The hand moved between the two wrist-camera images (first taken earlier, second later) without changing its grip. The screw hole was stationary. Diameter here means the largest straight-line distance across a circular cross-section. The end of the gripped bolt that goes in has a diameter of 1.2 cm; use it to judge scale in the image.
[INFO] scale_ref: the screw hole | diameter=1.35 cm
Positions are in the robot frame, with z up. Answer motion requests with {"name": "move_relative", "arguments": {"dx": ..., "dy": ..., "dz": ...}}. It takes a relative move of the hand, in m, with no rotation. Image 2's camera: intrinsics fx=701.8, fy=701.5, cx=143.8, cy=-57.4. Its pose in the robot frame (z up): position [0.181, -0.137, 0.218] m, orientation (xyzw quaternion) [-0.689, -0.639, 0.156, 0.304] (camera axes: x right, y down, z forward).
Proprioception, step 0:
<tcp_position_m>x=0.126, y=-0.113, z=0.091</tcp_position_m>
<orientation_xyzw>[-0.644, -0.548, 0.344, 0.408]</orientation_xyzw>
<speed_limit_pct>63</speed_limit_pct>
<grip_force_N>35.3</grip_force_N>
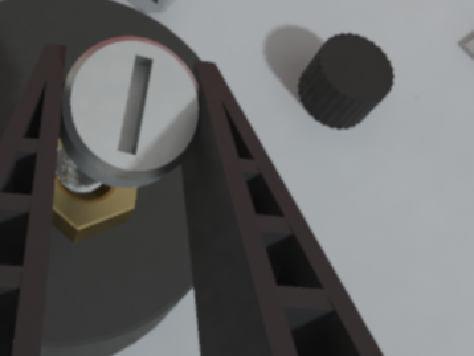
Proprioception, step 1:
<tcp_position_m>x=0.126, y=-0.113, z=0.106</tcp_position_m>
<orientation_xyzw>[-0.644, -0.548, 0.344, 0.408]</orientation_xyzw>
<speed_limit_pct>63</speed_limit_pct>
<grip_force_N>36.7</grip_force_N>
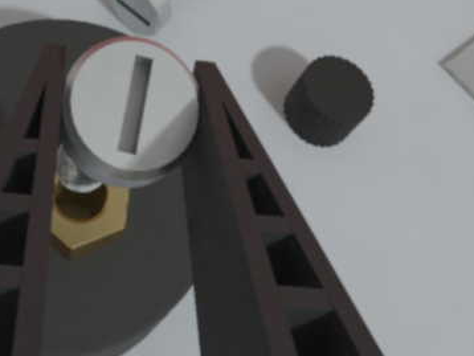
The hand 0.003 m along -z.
{"name": "move_relative", "arguments": {"dx": 0.000, "dy": 0.000, "dz": -0.003}}

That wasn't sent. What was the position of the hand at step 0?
x=0.126, y=-0.113, z=0.091
